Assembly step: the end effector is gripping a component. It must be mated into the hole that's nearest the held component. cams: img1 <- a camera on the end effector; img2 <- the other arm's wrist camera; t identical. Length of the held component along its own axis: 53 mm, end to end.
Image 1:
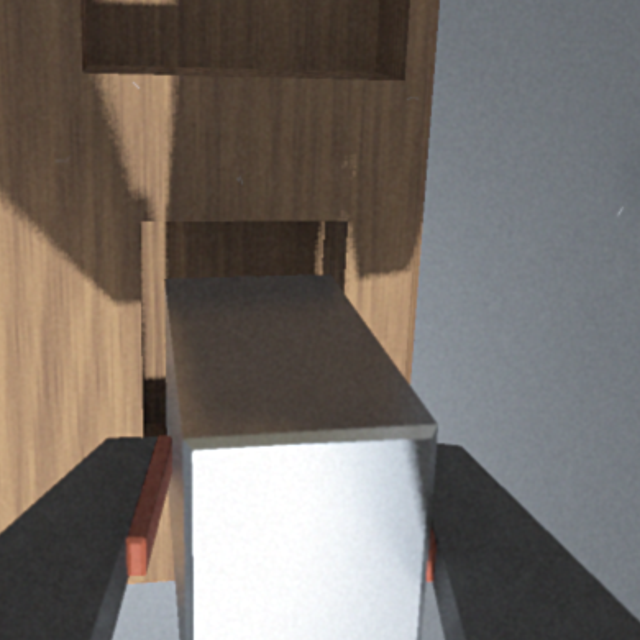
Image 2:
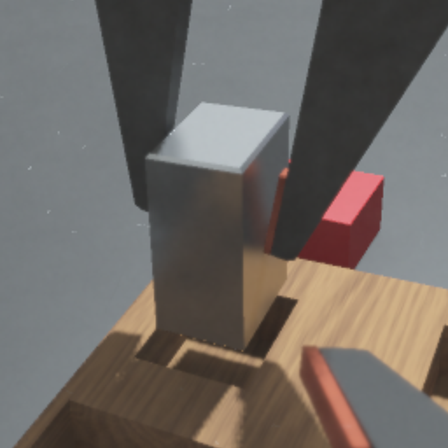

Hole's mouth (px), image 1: x=243, y=348
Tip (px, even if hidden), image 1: x=247, y=381
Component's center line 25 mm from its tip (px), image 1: x=270, y=457
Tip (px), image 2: x=223, y=305
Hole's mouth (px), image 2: x=219, y=327
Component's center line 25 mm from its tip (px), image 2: x=221, y=229
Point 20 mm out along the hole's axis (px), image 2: x=217, y=267
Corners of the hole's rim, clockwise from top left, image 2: x=195, y=276, x=299, y=299, x=246, y=389, x=133, y=357
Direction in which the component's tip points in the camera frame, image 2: [0.09, 0.88, 0.47]
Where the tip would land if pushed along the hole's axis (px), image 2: x=223, y=320
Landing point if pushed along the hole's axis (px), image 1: x=243, y=368

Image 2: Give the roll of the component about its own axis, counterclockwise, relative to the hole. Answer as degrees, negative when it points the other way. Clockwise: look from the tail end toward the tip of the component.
1

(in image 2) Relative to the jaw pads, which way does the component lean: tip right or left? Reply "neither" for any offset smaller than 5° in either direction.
Right

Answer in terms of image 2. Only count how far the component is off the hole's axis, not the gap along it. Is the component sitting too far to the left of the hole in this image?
No

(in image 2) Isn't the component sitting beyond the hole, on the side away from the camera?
Yes

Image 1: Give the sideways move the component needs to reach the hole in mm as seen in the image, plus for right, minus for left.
+1.0 mm

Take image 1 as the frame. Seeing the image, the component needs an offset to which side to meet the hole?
The right
